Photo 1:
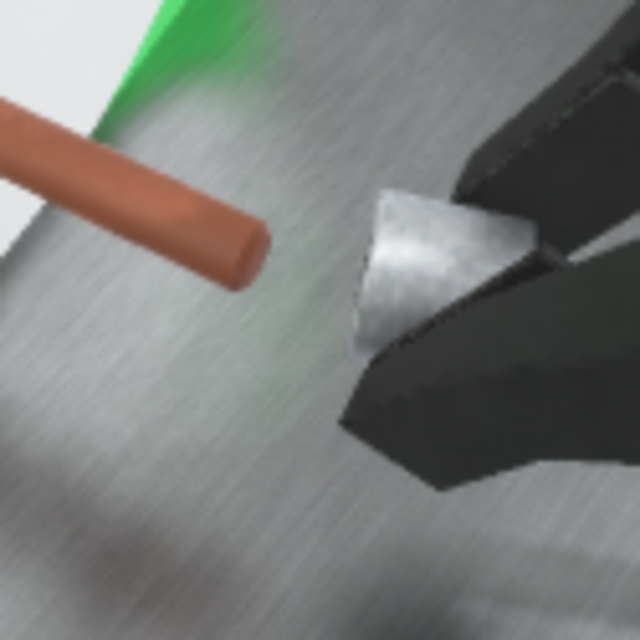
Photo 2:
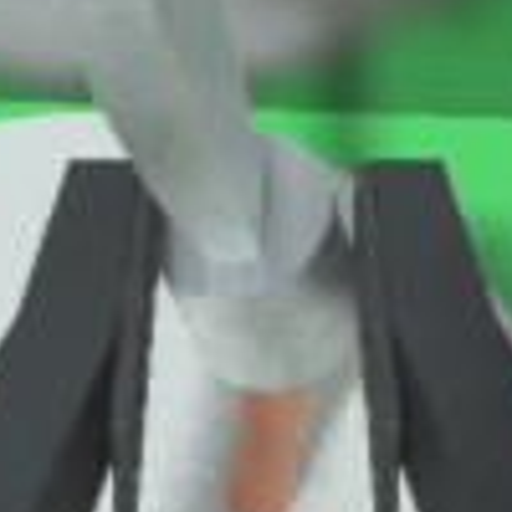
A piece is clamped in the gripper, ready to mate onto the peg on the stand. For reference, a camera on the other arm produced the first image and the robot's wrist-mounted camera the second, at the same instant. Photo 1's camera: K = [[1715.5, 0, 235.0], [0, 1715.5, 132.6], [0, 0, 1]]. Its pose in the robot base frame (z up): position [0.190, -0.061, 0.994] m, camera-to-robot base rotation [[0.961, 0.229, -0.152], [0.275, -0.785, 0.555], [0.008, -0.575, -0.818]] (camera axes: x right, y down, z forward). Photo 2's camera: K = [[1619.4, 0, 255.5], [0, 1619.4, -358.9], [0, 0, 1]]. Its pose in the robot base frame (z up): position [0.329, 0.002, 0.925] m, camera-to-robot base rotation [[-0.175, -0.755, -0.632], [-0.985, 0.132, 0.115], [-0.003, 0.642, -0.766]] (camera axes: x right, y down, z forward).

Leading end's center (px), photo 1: [362, 273]
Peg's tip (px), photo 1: [258, 261]
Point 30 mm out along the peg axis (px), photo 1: [523, 389]
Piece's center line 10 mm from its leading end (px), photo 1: [461, 294]
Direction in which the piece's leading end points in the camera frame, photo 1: [-0.98, -0.21, 0.04]
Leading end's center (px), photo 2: [279, 305]
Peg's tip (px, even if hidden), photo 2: [282, 311]
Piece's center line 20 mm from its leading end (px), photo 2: [225, 182]
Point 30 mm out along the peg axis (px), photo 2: [303, 148]
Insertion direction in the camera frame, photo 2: [-0.06, 0.77, 0.64]
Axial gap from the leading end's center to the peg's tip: 11.3 mm
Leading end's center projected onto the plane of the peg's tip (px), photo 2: [272, 361]
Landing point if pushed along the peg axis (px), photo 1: [264, 226]
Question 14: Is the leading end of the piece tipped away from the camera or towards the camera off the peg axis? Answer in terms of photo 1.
Towards
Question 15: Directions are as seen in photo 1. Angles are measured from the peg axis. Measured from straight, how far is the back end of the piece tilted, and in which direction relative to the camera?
13°, away from the camera
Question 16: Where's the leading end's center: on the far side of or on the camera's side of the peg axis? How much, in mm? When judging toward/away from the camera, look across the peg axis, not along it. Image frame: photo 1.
Camera's side, 4.2 mm
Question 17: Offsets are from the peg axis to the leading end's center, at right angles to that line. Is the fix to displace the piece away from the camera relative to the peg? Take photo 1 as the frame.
Yes
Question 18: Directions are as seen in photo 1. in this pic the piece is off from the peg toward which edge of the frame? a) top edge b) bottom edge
a
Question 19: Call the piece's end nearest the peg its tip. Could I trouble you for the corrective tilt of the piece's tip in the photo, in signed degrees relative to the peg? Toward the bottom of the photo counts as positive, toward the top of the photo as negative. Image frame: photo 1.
-13°
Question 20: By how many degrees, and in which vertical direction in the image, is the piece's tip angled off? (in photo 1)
13° down
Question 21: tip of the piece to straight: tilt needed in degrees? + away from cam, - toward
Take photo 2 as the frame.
+2°
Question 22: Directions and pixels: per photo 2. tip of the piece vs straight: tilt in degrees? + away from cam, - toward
-2°
